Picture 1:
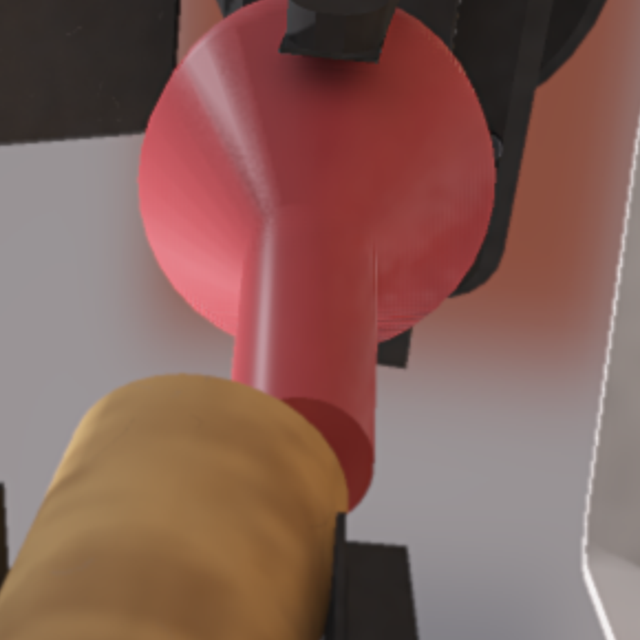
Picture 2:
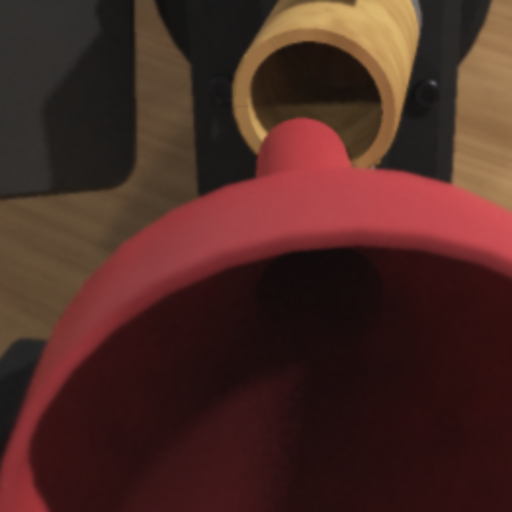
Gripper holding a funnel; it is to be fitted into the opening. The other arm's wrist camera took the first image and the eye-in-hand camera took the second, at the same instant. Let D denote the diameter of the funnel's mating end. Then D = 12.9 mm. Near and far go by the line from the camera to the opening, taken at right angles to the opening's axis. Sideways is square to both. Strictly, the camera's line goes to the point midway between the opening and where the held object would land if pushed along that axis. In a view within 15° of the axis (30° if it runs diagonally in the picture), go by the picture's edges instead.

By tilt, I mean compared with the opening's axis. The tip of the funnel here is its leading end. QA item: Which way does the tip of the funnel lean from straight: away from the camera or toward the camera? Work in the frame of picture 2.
The tip leans 10.7° away from the camera.
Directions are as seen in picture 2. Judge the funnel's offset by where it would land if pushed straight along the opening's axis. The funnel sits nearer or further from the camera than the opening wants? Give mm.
Further, 5.9 mm.
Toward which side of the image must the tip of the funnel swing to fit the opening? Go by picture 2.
Right
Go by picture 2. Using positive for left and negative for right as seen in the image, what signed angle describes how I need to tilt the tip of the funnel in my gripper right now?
-8.5°
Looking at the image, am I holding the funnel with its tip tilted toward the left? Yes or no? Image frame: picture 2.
Yes
